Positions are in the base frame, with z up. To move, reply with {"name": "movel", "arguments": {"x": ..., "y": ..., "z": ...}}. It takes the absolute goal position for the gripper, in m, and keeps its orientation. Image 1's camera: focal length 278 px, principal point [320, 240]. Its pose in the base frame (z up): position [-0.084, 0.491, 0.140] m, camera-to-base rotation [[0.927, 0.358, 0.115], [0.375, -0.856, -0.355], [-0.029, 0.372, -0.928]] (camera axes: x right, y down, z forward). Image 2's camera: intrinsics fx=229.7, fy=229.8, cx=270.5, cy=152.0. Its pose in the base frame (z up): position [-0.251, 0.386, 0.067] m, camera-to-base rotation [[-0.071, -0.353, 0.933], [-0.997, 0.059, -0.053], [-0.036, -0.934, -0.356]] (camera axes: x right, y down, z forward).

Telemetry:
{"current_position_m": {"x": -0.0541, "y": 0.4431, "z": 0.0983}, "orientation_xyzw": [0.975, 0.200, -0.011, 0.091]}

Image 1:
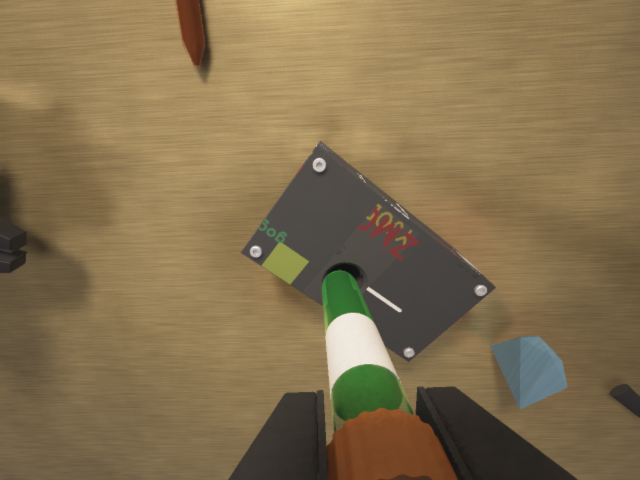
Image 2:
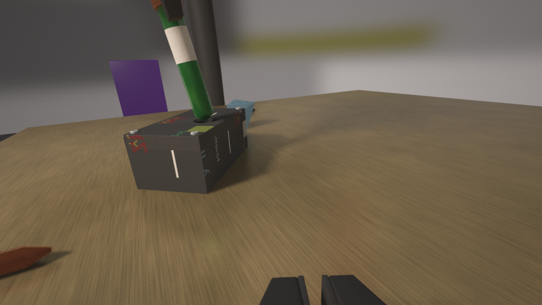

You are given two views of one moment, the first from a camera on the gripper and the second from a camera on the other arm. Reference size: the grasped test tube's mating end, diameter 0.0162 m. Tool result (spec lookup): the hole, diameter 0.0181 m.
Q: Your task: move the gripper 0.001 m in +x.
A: {"name": "movel", "arguments": {"x": -0.0531, "y": 0.4431, "z": 0.0983}}
